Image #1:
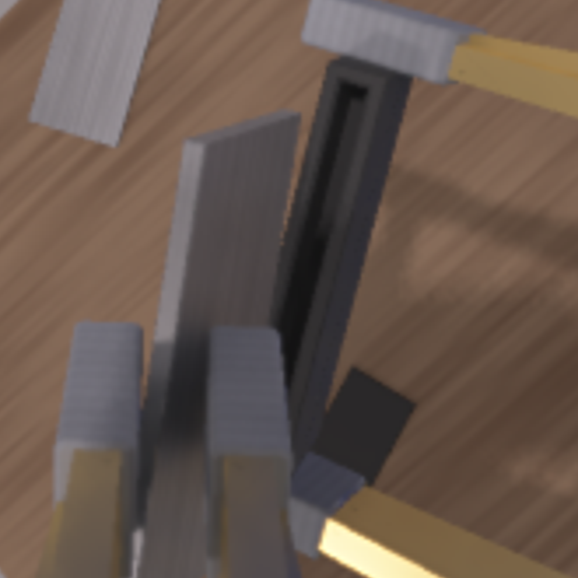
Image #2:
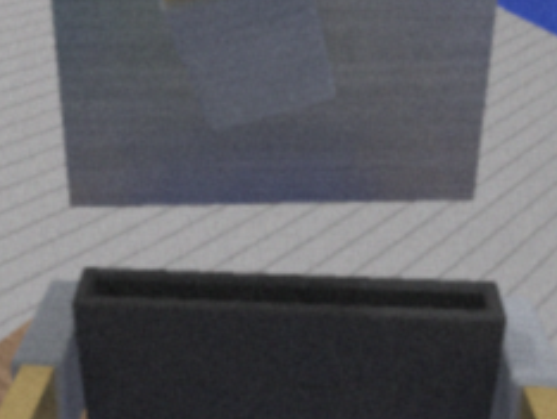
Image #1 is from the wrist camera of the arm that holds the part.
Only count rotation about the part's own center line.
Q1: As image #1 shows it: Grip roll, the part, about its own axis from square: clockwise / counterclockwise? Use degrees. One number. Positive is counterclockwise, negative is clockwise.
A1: -8
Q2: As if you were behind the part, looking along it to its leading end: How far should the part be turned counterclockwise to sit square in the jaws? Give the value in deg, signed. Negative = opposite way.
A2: 8
